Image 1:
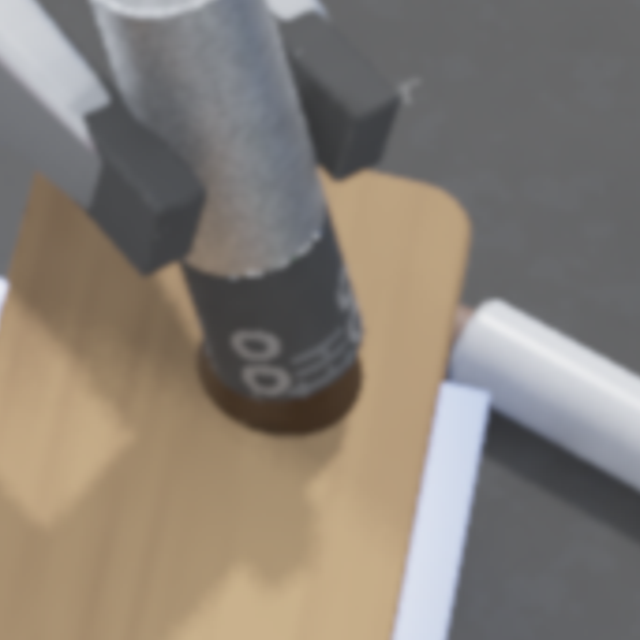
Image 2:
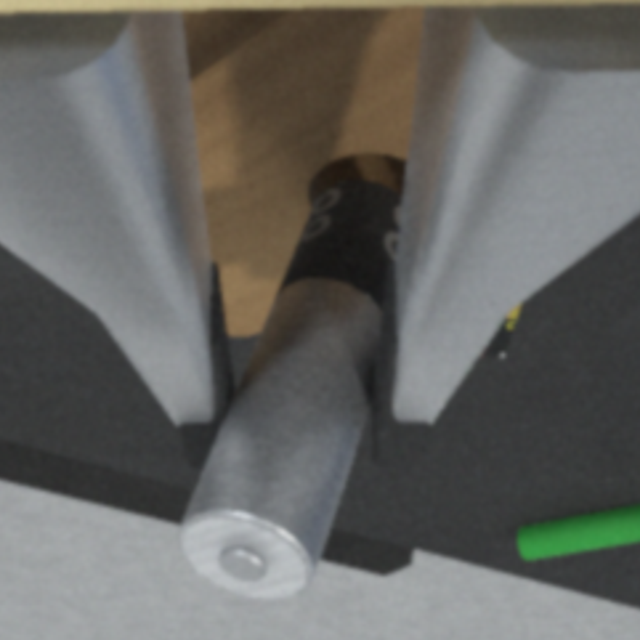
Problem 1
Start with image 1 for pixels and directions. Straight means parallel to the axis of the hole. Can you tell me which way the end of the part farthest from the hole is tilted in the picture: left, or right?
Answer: Left
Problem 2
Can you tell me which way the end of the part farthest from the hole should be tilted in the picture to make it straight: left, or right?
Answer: Right
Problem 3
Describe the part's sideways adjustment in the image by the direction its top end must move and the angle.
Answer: Right, 20.0°
